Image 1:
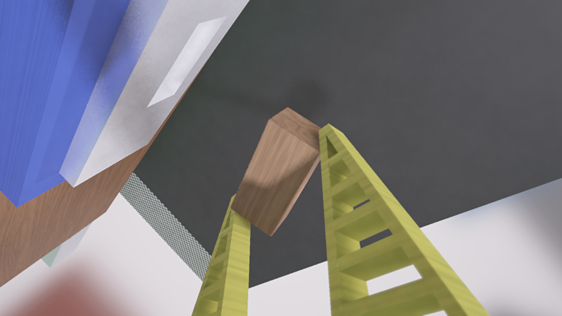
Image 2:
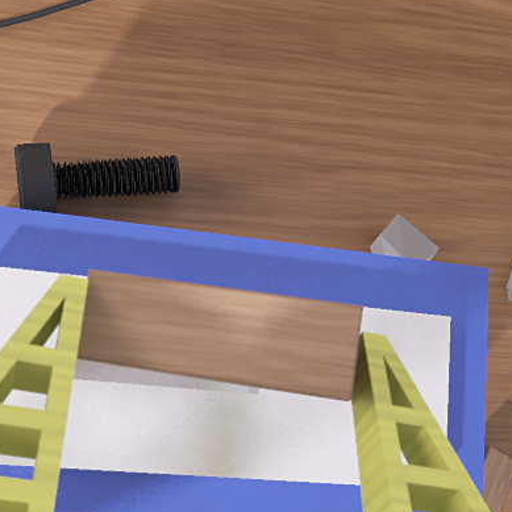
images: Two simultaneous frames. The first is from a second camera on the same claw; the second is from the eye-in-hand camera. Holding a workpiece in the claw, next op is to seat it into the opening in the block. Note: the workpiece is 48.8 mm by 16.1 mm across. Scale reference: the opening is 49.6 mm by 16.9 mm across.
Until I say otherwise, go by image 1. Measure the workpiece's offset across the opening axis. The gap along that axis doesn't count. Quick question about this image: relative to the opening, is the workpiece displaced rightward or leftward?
It's displaced leftward.
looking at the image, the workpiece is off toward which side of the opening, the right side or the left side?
the left side
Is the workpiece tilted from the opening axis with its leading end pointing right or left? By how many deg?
14° left
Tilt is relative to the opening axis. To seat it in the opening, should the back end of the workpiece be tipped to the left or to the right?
left
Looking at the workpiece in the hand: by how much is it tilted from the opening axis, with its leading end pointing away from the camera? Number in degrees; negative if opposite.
15
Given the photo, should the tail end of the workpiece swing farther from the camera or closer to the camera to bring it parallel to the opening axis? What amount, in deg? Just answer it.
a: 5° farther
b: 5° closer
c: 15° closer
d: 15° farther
d
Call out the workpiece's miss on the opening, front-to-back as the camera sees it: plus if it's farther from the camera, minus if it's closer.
+3.4 mm
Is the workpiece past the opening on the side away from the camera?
Yes
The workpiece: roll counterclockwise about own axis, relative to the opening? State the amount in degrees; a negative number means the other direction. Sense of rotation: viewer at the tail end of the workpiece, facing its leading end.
-4
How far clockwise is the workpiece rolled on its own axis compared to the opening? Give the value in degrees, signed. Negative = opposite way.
4
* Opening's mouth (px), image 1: (184, 64)
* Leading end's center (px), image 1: (256, 159)
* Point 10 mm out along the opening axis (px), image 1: (201, 83)
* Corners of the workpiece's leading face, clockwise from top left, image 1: (268, 119), (286, 107), (248, 190), (230, 206)
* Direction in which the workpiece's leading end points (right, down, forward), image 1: [-0.82, -0.54, 0.17]
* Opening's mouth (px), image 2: (168, 354)
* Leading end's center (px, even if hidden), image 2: (230, 342)
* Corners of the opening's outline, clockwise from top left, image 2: (75, 312), (263, 330), (258, 394), (68, 378)
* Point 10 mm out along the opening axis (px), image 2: (175, 351)
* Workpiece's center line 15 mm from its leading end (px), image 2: (220, 336)
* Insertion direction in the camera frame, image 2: [-0.23, 0.13, 0.97]
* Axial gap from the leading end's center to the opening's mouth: 47.9 mm
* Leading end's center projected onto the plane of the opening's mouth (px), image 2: (187, 355)
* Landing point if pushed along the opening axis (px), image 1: (179, 72)
